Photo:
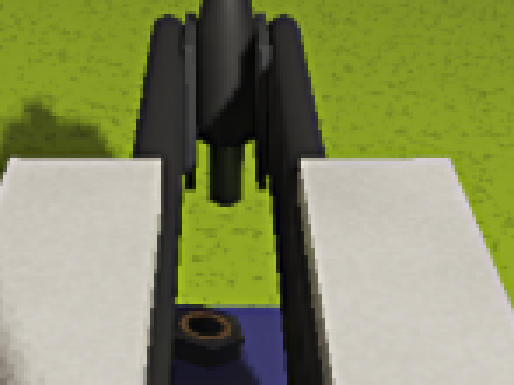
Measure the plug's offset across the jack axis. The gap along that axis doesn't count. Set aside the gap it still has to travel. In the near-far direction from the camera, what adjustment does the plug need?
Move it nearer the camera.
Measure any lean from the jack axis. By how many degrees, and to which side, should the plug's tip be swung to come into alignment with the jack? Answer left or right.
8 degrees, left
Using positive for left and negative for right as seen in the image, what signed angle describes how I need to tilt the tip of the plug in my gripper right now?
8°
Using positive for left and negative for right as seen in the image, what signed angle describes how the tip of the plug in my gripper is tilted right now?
-8°
